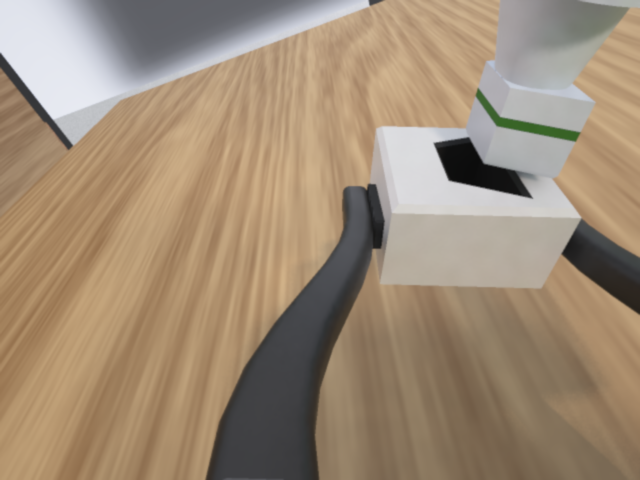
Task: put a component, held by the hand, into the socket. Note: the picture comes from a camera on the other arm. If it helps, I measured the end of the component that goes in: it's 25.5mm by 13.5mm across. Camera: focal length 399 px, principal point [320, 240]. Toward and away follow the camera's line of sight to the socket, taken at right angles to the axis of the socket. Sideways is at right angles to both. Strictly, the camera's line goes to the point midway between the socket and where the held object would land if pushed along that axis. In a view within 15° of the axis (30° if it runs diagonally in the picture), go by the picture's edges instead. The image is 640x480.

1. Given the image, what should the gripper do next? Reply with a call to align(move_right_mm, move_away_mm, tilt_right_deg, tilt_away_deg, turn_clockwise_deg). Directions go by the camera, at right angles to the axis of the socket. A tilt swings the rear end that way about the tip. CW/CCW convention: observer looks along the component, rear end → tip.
align(-4.8, -3.9, -2, -1, 0)

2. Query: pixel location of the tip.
[502, 148]

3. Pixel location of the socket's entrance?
[474, 161]

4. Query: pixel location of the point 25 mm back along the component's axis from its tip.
[549, 27]

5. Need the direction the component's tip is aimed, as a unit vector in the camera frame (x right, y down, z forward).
[-0.05, 0.75, 0.66]

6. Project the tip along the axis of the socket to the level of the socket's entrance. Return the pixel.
[499, 158]

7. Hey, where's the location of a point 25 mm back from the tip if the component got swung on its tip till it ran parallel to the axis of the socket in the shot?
[545, 26]
